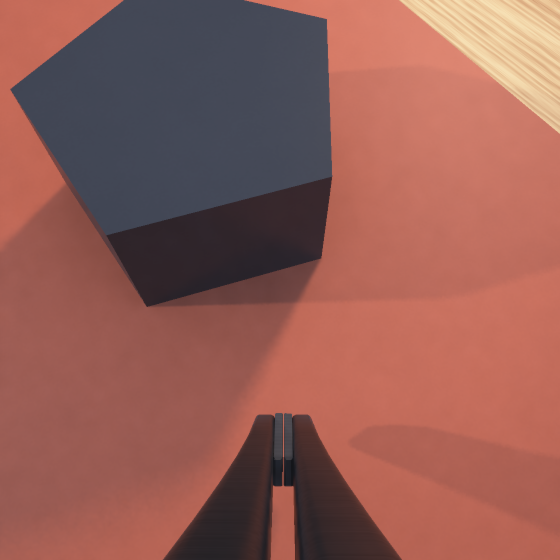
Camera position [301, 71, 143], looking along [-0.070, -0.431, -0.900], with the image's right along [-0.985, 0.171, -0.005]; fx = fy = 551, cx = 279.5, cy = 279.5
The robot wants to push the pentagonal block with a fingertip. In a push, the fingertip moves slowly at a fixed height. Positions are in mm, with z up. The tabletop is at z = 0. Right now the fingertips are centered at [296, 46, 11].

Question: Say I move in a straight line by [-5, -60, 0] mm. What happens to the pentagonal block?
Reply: It slides, and turns counterclockwise by about 10° (seen from above).
